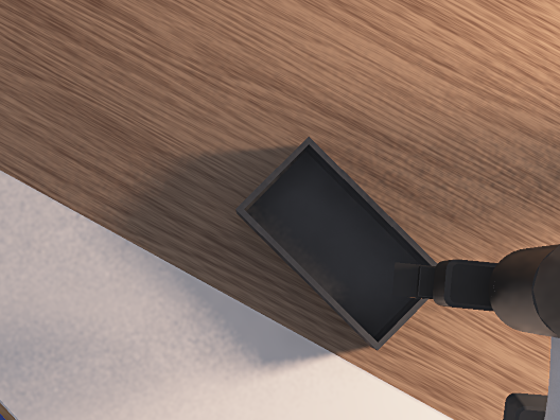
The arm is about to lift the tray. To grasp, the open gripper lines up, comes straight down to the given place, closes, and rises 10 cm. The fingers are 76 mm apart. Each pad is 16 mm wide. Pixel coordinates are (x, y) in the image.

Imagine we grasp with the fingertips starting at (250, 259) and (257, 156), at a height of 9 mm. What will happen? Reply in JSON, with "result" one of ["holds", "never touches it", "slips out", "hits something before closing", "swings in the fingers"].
{"result": "slips out"}
